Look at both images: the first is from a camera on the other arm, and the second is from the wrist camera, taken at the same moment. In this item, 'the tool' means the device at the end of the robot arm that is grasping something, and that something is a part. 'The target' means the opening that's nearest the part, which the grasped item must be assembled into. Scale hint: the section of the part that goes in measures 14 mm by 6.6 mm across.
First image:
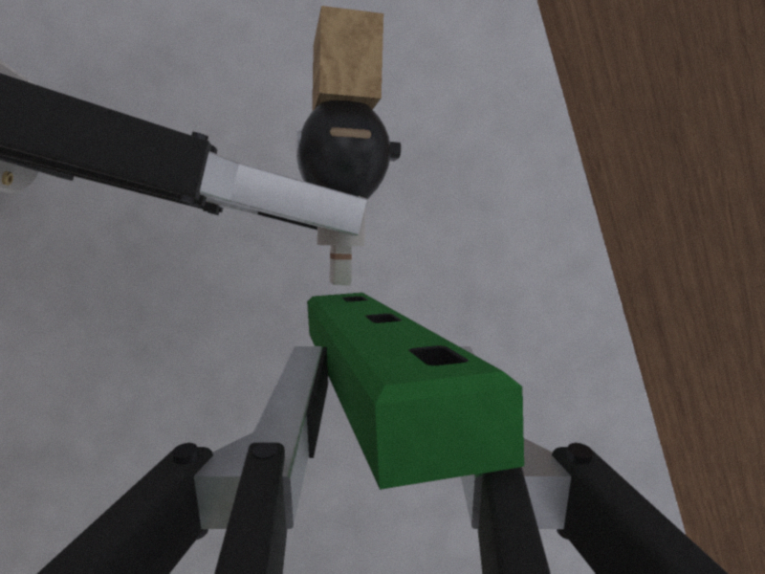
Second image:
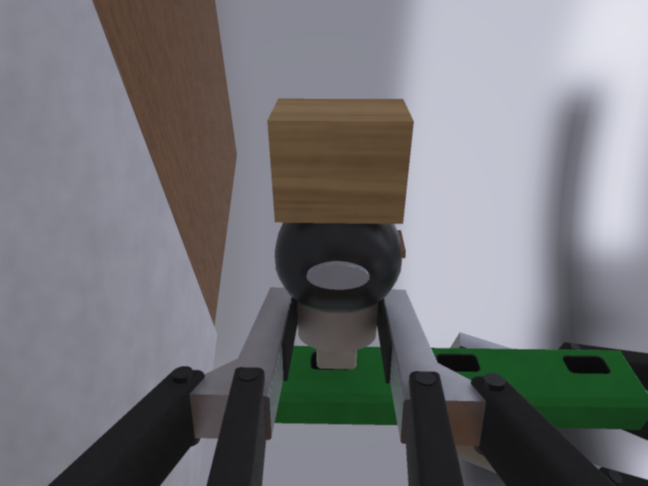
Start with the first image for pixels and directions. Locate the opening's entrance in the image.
[354, 298]
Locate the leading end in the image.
[339, 283]
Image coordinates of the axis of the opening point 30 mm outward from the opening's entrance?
[350, 218]
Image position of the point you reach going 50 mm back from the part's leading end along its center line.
[343, 146]
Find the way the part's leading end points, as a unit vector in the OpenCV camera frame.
[-0.03, 1.00, 0.08]
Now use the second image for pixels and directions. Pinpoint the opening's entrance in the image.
[331, 360]
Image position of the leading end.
[336, 362]
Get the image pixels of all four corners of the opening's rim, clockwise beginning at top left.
[311, 352], [350, 353], [350, 369], [311, 368]
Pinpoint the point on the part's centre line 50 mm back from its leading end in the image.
[338, 245]
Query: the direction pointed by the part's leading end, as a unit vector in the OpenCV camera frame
[0.00, 0.85, 0.53]
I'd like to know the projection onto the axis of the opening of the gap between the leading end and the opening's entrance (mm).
6.3 mm
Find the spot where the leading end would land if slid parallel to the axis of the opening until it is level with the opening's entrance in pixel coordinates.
[336, 372]
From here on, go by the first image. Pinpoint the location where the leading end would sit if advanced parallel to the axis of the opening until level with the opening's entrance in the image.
[341, 300]
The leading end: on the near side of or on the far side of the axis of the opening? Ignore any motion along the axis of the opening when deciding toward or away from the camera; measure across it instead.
Near side
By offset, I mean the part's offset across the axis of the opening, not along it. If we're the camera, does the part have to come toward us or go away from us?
away from us
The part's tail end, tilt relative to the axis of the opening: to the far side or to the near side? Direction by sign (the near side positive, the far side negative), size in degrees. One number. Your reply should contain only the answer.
-1
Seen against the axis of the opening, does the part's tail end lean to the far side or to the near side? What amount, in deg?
Far side, 1°
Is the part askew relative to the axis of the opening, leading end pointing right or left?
Left
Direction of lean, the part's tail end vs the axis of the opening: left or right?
Right
